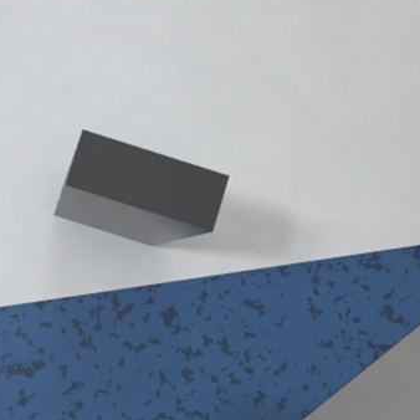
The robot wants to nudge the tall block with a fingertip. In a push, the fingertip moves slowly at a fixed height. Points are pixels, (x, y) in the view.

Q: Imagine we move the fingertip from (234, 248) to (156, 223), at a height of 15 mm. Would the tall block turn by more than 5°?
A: No
